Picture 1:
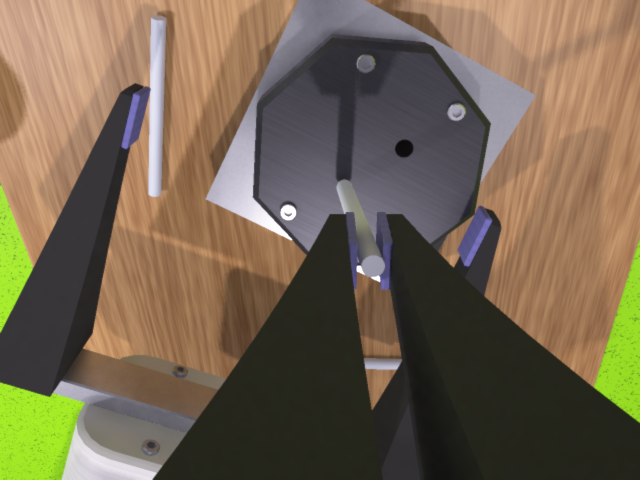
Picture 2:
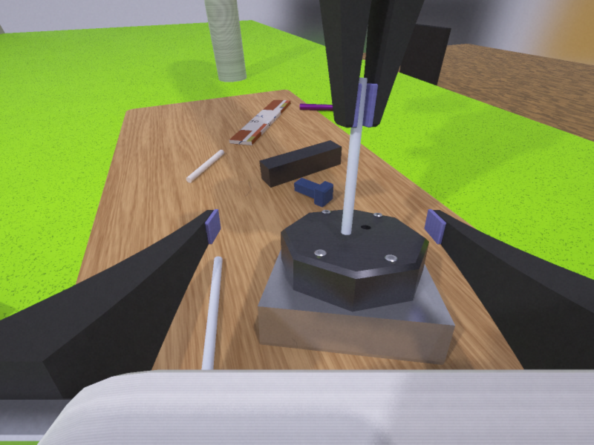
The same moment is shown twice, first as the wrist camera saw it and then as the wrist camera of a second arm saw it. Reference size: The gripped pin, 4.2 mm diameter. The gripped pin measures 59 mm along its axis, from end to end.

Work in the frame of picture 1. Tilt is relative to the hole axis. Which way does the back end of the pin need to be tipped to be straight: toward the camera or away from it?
The back end needs to be tipped away from the camera.
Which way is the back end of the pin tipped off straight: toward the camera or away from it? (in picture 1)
The back end is tipped toward the camera.
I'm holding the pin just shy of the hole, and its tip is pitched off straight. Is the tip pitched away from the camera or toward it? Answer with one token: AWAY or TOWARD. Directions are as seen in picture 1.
AWAY
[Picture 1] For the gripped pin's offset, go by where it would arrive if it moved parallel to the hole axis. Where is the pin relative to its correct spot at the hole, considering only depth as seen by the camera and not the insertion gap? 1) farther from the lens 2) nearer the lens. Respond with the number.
1
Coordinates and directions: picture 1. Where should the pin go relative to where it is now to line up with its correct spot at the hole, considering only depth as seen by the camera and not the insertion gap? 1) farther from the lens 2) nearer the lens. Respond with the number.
2
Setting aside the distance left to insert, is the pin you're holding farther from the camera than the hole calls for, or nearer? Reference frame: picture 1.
Farther
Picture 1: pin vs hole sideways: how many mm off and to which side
18 mm, left
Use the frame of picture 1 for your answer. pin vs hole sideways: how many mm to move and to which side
18 mm, right
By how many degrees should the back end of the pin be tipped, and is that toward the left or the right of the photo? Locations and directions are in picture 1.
4°, toward the left.
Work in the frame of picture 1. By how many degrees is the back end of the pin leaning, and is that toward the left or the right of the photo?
4°, toward the right.
